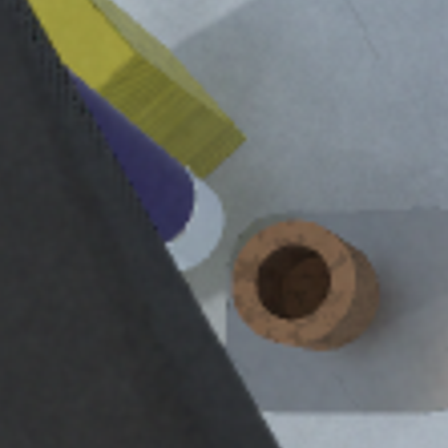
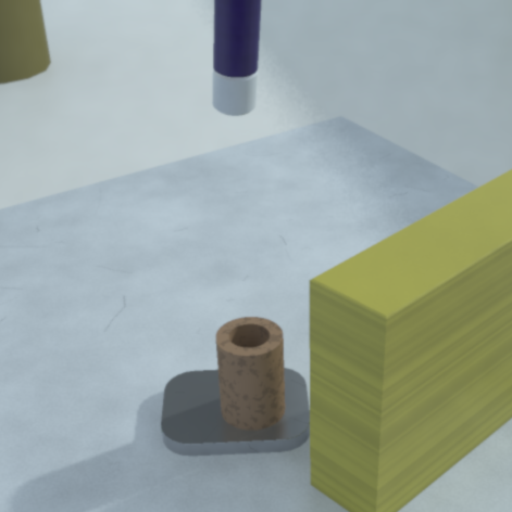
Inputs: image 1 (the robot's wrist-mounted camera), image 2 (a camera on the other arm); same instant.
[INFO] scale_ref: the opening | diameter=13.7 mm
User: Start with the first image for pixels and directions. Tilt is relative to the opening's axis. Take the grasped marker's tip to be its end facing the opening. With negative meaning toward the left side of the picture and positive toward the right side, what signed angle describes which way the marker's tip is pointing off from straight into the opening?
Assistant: +4°

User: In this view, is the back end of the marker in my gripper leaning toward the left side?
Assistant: Yes

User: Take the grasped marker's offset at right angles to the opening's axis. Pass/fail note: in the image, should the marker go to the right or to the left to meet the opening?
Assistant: To the left

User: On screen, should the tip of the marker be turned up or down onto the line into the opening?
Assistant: up

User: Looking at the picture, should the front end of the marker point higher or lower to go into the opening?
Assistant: higher
